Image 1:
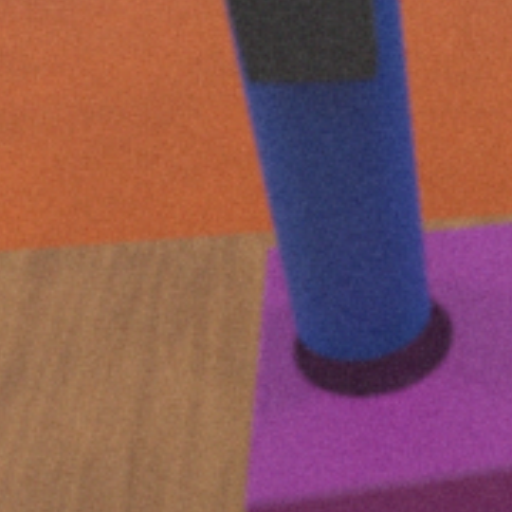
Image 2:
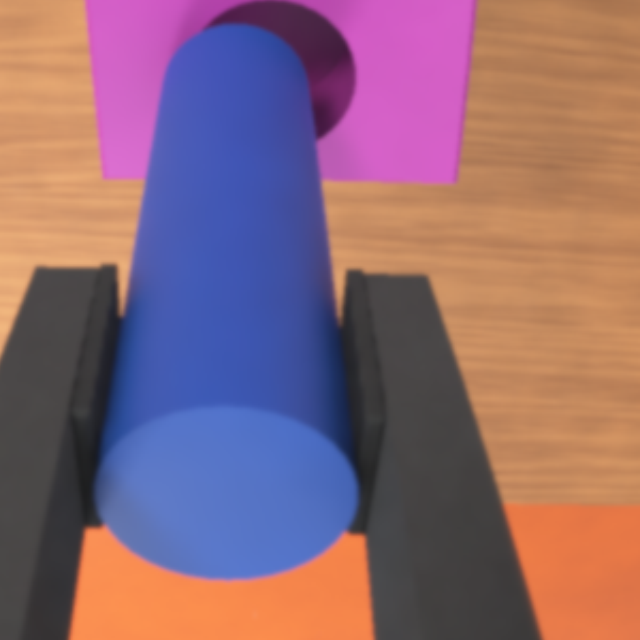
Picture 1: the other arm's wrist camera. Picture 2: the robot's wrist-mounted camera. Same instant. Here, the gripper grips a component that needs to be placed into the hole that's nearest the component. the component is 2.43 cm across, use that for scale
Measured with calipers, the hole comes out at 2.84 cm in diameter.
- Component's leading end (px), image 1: (363, 311)
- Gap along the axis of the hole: 2 mm
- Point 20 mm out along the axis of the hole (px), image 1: (359, 256)
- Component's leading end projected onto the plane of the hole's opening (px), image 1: (364, 317)
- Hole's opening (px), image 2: (271, 78)
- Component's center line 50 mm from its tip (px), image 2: (231, 263)
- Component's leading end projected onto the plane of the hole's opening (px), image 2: (235, 87)
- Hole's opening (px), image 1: (374, 339)
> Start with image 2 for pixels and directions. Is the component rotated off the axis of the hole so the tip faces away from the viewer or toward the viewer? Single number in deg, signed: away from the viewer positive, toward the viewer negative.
1.2
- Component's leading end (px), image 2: (235, 92)
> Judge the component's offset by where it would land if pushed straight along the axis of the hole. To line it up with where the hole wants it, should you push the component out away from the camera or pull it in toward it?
Pull in
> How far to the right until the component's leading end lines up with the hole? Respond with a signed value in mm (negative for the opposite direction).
6
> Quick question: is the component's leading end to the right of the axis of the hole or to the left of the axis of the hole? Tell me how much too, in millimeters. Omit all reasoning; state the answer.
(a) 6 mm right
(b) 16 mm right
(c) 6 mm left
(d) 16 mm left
c
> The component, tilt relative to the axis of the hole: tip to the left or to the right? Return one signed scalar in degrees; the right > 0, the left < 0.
-1.9
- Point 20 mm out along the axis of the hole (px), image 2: (269, 135)
